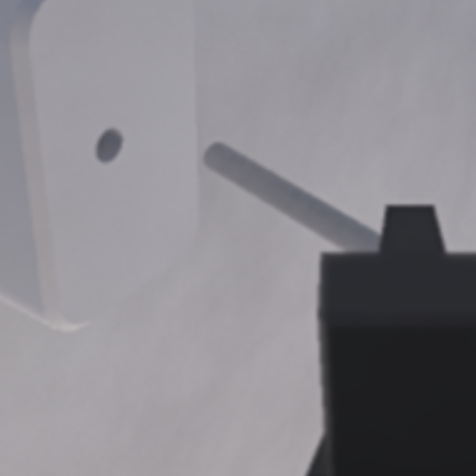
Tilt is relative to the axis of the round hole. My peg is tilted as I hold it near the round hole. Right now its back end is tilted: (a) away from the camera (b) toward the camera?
b

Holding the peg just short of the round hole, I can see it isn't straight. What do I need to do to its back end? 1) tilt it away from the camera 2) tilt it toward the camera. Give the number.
1

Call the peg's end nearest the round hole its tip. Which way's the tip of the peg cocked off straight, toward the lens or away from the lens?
Away

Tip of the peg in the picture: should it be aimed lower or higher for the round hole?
lower

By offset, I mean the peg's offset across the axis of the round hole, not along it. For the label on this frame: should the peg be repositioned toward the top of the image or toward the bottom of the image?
Bottom

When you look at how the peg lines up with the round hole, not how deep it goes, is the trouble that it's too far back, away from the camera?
No

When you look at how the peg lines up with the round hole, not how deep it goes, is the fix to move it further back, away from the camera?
Yes

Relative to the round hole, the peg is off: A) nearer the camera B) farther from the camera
A
